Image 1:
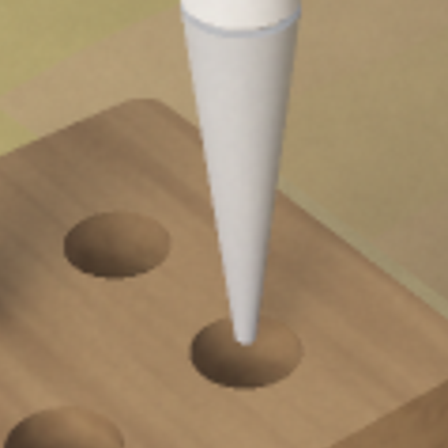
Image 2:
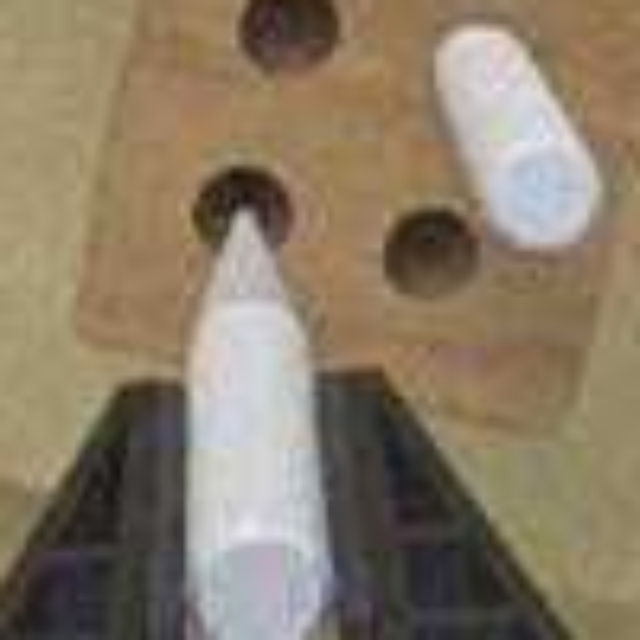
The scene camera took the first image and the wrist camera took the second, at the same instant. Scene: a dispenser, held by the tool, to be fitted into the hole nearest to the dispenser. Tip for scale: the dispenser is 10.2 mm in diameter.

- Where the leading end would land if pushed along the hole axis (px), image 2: (243, 215)
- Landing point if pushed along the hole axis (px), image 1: (246, 350)
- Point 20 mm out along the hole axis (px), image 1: (243, 179)
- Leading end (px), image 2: (244, 220)
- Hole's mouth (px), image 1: (246, 351)
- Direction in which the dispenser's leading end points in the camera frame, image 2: [-0.08, -0.18, 0.98]
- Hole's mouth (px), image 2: (243, 214)
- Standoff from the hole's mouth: 2 mm
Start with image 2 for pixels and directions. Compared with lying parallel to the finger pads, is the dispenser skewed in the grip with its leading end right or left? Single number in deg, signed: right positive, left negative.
0
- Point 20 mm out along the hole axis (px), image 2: (246, 280)
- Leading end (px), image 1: (246, 336)
